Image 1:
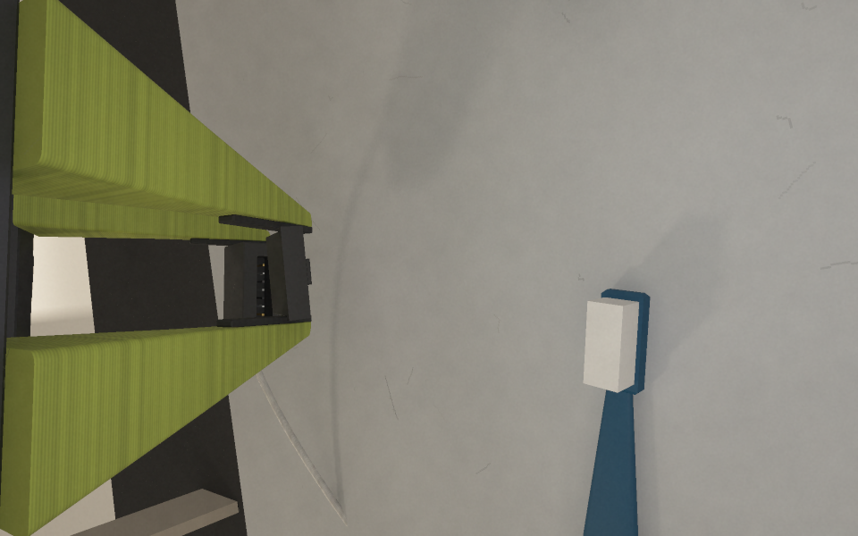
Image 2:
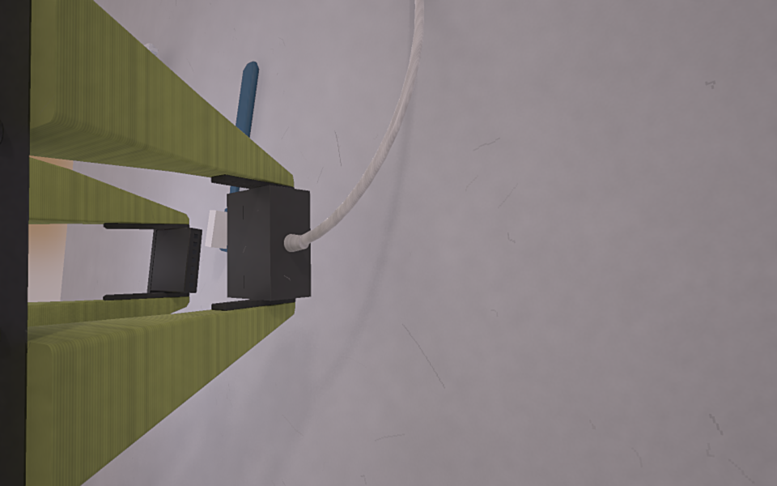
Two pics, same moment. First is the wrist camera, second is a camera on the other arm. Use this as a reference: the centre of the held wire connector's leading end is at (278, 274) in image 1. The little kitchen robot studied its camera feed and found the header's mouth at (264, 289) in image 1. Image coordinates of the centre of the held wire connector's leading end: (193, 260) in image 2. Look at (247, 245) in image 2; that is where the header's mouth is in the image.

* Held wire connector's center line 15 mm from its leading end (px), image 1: (289, 273)
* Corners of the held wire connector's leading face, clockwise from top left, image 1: (265, 236), (283, 236), (290, 311), (272, 314)
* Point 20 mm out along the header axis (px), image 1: (285, 289)
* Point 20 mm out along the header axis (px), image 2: (216, 247)
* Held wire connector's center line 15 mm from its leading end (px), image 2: (169, 260)
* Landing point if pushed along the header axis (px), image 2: (233, 259)
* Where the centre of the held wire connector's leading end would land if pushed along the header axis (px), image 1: (250, 277)
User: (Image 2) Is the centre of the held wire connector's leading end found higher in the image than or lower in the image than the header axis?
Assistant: Lower
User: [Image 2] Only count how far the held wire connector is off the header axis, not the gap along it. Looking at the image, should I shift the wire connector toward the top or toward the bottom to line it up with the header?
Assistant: Shift it toward the top of the image.
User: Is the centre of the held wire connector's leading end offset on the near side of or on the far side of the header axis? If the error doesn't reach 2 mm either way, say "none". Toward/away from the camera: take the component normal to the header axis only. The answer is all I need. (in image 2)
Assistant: Near side
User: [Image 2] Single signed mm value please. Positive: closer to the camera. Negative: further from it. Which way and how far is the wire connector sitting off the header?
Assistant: 5.4
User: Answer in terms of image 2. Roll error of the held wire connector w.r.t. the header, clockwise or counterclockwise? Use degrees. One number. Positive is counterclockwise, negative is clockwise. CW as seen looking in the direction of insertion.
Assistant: 6
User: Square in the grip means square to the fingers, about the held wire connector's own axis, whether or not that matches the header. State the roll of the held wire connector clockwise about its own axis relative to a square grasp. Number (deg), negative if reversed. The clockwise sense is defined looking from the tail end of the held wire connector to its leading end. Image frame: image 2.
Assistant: -6
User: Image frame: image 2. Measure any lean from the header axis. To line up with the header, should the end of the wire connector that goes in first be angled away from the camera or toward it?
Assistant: toward
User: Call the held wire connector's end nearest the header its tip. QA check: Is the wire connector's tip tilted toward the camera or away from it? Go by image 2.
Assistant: The tip is tilted 9° away from the camera.
